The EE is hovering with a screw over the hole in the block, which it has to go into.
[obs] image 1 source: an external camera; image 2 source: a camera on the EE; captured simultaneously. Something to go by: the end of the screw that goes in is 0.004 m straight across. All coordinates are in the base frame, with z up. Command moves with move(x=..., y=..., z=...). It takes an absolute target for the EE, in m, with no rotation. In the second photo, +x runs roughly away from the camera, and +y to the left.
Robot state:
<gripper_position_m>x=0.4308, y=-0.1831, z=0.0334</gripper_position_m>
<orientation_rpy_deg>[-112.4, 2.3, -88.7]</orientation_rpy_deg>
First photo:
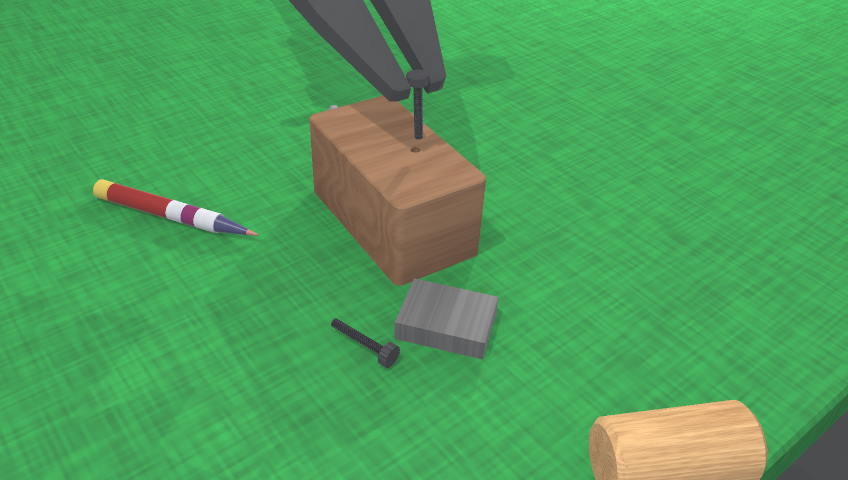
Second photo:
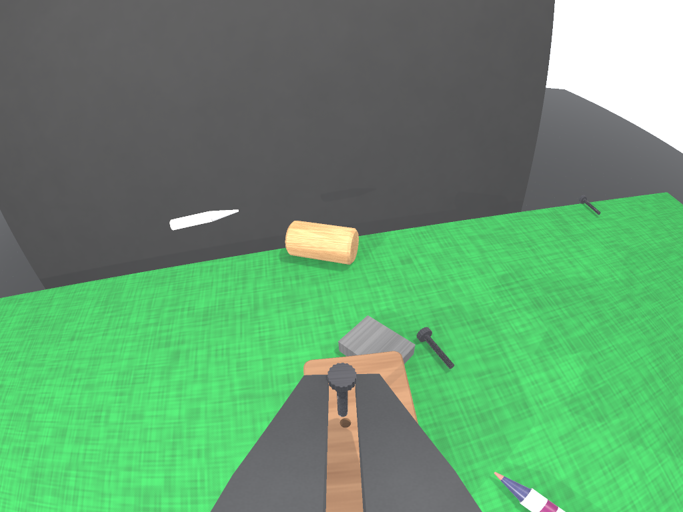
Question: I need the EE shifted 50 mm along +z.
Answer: move(x=0.4308, y=-0.1831, z=0.0834)
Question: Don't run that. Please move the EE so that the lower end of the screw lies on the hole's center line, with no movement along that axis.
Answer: move(x=0.4296, y=-0.1839, z=0.0334)
